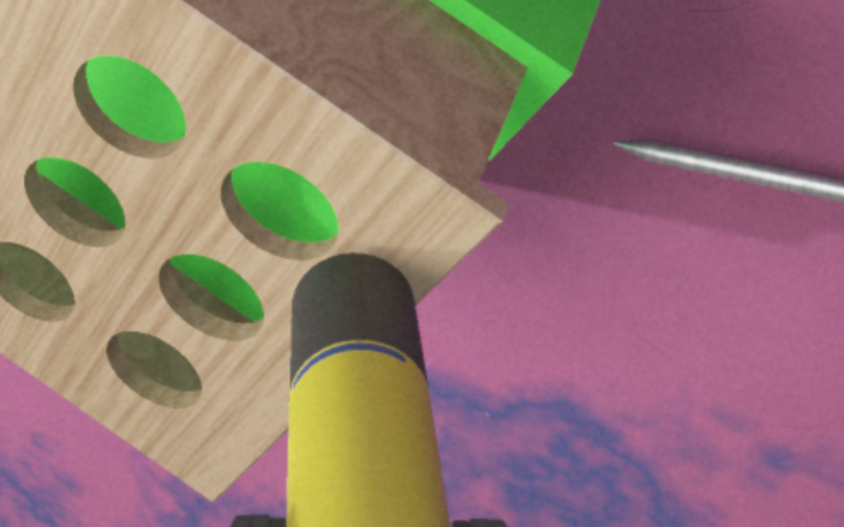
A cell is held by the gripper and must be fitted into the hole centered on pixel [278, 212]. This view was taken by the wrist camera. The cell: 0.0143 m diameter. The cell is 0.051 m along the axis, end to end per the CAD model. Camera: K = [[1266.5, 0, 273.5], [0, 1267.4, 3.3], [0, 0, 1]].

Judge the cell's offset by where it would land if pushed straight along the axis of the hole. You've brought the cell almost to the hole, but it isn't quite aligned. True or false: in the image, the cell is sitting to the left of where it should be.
False
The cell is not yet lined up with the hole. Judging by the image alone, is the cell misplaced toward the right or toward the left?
Toward the right
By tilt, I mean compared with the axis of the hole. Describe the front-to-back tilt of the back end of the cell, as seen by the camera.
Leaning toward the camera
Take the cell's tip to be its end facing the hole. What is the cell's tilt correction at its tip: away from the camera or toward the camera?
The tip needs 25.1° toward the camera.
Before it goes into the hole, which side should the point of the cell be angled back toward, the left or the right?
It should be angled back toward the right.
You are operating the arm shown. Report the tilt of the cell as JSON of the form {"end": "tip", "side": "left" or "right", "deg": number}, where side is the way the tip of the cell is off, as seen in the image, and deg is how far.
{"end": "tip", "side": "left", "deg": 13.7}
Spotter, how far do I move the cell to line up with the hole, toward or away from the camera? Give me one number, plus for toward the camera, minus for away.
+4.2 mm
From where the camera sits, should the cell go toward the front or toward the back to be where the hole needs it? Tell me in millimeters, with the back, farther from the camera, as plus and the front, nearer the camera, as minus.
-4.2 mm
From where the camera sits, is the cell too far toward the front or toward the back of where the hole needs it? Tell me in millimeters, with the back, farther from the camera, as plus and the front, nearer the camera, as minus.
+4.2 mm
